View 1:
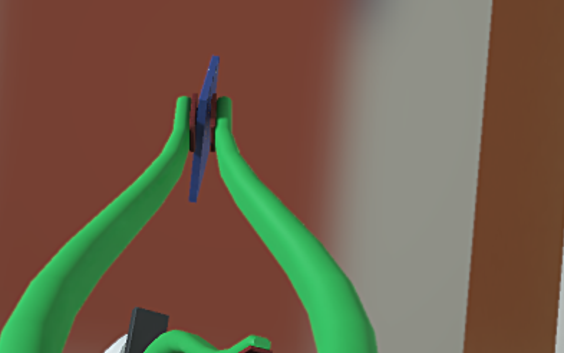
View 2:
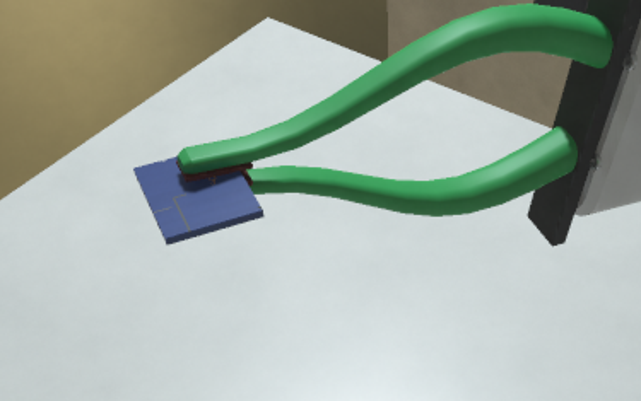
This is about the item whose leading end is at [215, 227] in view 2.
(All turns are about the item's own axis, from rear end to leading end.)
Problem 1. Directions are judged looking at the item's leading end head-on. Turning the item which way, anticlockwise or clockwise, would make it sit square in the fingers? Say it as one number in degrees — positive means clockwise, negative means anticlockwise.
7

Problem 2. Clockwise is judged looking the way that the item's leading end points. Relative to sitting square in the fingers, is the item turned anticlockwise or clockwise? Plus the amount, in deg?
clockwise, 7°
